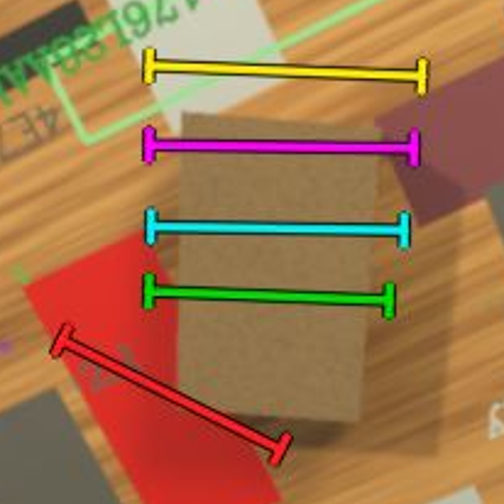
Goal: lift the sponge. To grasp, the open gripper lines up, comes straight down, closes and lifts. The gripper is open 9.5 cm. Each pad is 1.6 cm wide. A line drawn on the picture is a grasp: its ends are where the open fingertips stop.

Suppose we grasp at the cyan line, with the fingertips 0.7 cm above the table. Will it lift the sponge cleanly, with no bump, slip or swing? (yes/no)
yes
